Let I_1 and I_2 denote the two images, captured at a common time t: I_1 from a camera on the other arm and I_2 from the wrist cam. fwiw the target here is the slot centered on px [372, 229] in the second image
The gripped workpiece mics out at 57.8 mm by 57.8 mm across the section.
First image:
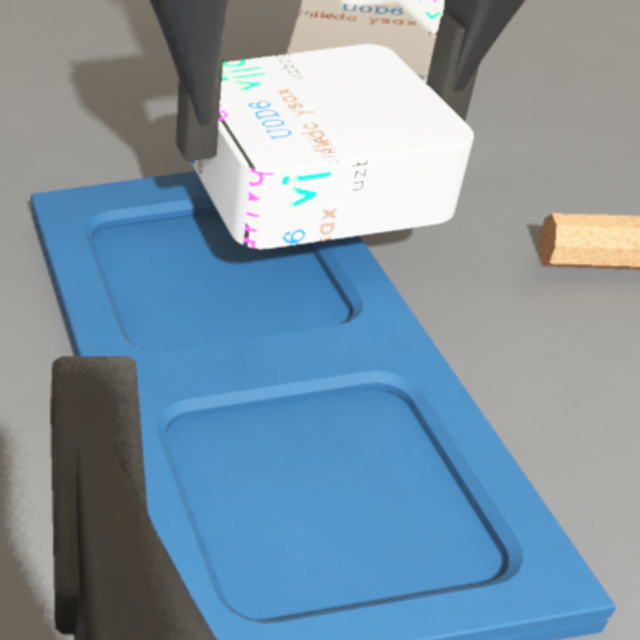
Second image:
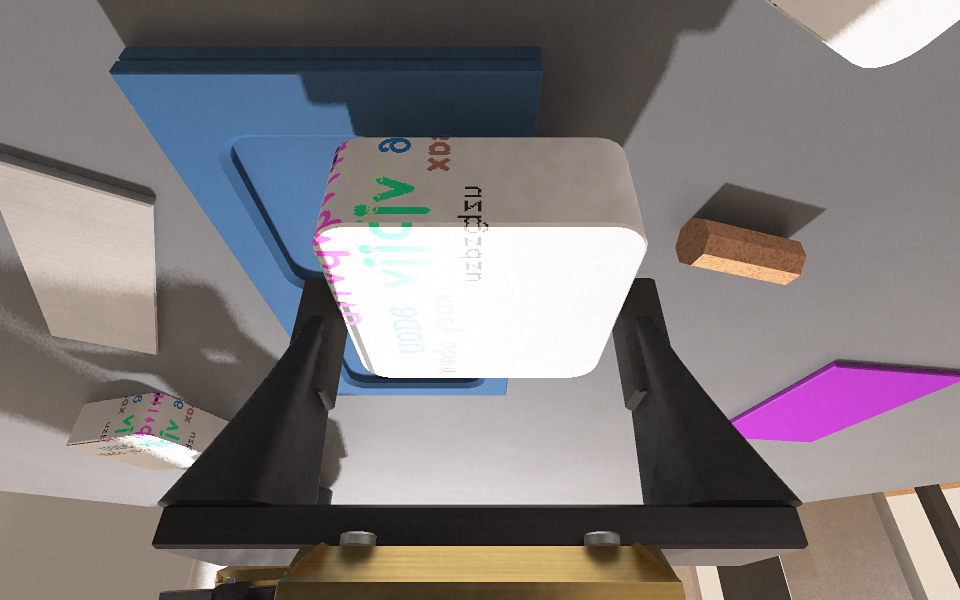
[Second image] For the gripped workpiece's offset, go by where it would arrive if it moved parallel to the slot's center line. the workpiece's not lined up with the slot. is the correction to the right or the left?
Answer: to the left
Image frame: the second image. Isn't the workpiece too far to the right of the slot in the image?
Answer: Yes
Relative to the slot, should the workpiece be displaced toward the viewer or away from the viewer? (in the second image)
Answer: Away from the viewer
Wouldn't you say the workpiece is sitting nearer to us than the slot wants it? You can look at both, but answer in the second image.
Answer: Yes
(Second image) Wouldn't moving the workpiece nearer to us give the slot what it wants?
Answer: No
